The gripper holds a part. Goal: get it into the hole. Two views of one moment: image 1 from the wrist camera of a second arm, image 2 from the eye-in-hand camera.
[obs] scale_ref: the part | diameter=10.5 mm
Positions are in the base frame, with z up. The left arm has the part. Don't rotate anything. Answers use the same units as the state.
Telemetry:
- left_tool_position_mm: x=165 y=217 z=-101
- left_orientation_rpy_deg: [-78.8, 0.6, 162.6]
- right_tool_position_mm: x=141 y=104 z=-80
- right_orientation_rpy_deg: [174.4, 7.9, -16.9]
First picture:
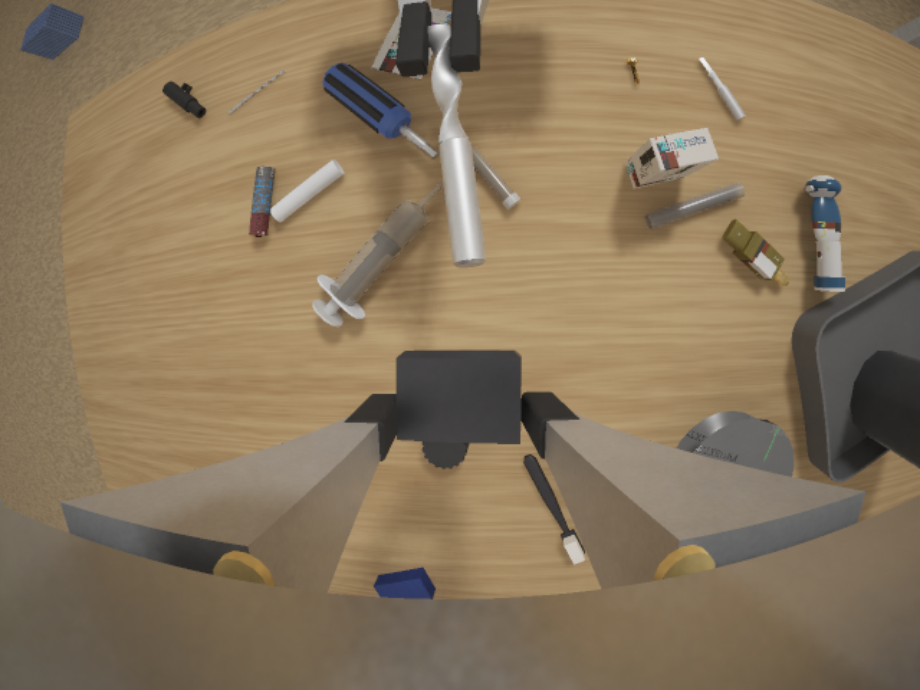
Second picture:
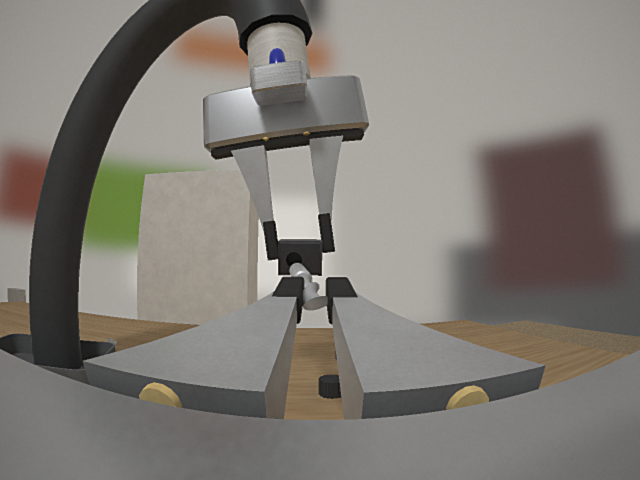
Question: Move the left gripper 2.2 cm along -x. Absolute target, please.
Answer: x=143 y=217 z=-101

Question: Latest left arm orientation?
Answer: [-78.8, 0.6, 162.6]
